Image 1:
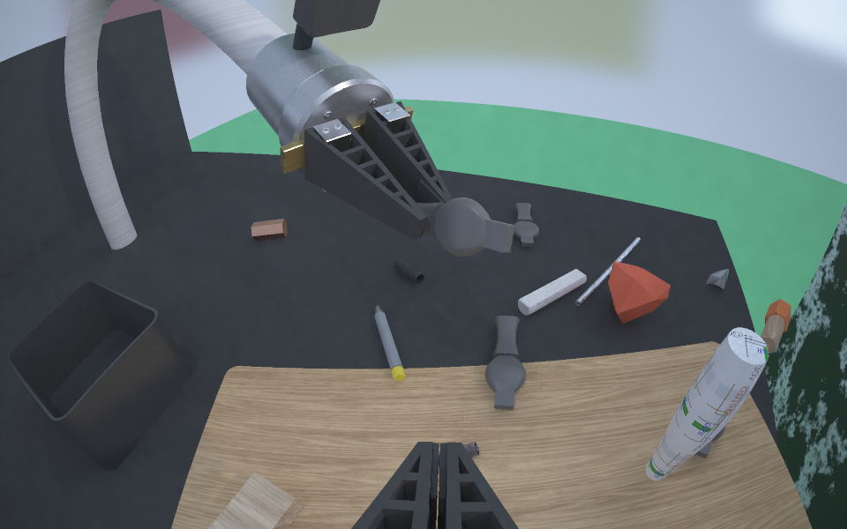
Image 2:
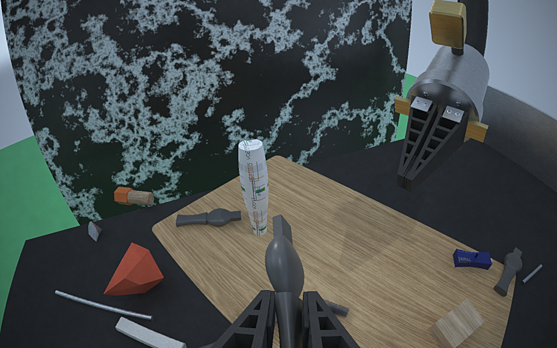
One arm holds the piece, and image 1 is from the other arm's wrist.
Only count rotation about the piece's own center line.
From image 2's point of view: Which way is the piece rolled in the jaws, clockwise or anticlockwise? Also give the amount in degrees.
25° anticlockwise

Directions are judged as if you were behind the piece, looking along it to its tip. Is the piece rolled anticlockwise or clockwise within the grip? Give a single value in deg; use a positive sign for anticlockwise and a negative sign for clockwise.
25

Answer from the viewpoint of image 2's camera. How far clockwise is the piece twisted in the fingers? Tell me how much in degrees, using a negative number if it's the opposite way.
-25
